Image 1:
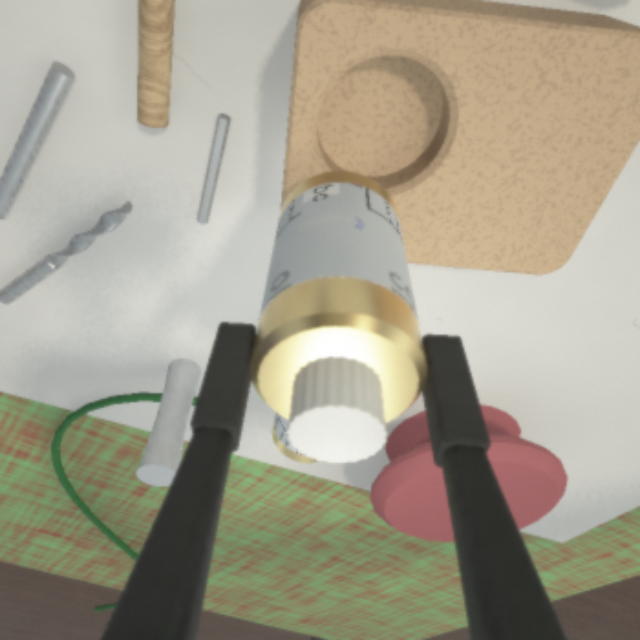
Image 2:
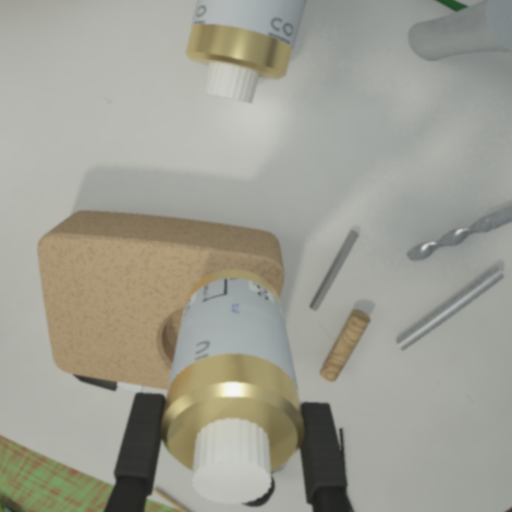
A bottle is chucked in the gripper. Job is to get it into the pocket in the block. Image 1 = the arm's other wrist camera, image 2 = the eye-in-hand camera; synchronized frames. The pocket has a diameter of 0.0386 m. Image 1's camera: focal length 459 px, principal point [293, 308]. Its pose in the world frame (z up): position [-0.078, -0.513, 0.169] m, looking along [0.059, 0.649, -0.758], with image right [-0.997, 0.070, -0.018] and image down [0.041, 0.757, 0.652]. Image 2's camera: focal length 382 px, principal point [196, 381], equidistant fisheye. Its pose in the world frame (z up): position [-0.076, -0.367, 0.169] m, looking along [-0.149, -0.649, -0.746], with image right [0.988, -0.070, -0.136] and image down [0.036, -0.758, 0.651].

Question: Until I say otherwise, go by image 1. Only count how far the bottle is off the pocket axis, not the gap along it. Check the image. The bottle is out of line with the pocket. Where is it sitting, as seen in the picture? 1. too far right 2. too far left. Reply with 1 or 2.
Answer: 2
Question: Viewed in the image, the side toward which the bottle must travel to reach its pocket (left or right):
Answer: Right
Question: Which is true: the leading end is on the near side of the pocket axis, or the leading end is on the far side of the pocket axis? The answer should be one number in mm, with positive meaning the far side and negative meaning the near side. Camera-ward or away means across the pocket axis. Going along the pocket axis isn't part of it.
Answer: 21
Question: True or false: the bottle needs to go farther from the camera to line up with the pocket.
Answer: False
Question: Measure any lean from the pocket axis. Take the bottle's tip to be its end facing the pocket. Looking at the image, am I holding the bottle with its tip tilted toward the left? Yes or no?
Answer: No
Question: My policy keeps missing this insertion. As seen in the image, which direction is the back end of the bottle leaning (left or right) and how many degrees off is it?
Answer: Left, 3 degrees
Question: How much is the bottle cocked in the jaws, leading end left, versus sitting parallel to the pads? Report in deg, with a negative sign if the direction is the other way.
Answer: 0
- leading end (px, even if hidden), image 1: [338, 223]
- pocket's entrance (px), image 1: [383, 131]
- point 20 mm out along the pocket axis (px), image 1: [393, 158]
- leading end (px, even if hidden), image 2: [233, 310]
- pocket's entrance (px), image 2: [203, 346]
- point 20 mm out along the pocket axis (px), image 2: [197, 375]
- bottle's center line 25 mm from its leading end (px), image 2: [233, 349]
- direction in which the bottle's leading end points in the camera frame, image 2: [0.08, -0.65, 0.75]
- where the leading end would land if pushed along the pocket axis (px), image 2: [234, 298]
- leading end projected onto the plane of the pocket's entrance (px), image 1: [336, 208]
